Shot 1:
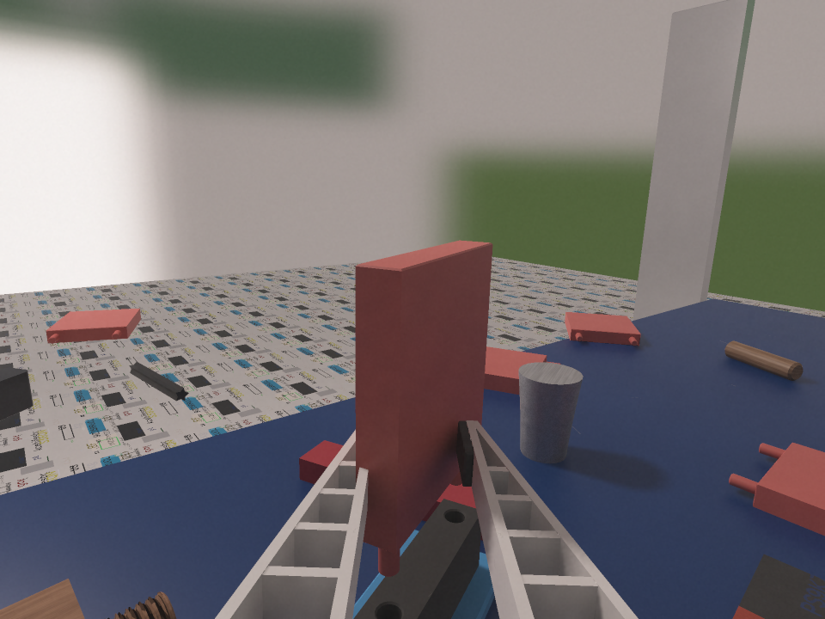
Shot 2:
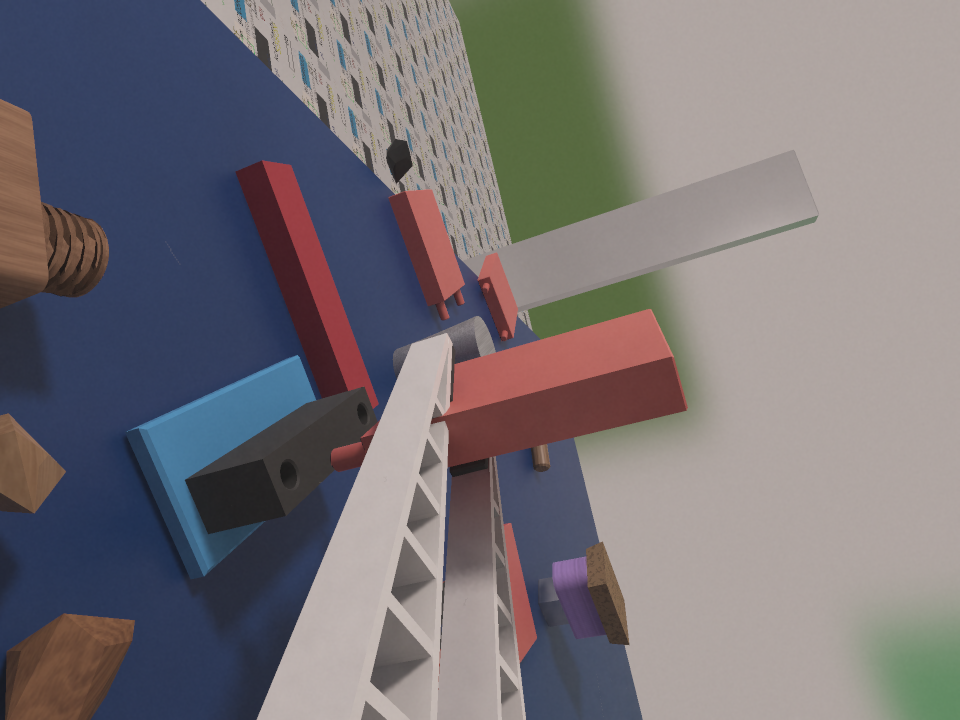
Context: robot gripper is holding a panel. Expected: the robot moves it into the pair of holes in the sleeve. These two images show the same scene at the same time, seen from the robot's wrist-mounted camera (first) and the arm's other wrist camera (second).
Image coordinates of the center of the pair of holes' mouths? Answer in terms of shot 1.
(426,558)
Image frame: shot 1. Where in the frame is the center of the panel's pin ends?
(426,520)
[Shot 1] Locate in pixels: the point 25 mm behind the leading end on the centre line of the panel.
(429,440)
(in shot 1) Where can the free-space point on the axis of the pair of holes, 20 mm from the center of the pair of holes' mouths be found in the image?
(428,496)
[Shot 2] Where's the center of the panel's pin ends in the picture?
(371,427)
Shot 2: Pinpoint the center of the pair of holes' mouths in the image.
(331,440)
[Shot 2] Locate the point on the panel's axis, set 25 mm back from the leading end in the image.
(459,404)
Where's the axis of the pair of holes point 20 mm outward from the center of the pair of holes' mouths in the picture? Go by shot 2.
(398,422)
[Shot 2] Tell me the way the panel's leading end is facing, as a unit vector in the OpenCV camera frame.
[-0.93, 0.26, 0.26]
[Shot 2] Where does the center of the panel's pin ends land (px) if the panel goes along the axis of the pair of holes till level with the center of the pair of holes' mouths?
(331,438)
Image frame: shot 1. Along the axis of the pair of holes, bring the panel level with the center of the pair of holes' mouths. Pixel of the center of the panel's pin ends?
(425,556)
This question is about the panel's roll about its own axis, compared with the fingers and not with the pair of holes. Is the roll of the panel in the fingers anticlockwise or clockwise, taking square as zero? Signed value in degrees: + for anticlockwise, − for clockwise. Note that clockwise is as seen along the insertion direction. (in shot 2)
-26.6
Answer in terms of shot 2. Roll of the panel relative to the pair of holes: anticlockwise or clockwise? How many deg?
0.0°
